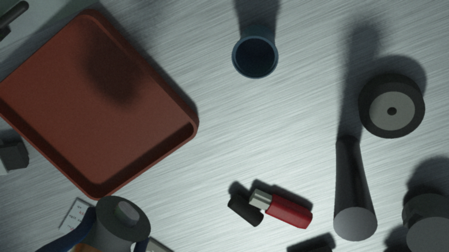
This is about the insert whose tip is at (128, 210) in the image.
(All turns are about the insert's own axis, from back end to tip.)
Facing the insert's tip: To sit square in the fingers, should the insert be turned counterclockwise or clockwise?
counterclockwise
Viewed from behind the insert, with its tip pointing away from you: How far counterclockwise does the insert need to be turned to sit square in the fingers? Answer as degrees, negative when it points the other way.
-28
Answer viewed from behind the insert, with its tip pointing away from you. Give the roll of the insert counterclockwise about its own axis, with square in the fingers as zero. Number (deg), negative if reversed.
28
